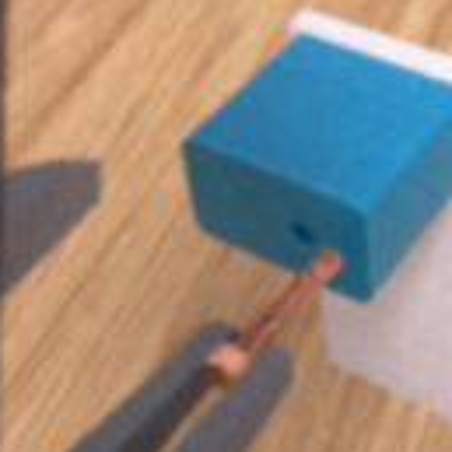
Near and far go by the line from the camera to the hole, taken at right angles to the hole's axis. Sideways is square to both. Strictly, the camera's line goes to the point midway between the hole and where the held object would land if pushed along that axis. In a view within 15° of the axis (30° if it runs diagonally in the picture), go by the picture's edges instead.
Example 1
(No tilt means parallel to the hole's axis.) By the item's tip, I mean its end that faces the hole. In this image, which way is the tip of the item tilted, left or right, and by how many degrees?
Right, 3 degrees
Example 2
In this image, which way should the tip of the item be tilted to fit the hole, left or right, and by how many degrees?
Left, 3 degrees
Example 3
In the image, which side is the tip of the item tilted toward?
Right
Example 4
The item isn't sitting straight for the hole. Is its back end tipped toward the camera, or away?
Toward
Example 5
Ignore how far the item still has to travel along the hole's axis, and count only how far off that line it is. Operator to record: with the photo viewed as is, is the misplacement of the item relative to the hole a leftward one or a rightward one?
Rightward
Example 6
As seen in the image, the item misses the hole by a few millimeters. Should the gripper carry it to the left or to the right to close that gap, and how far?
To the left, 8 mm
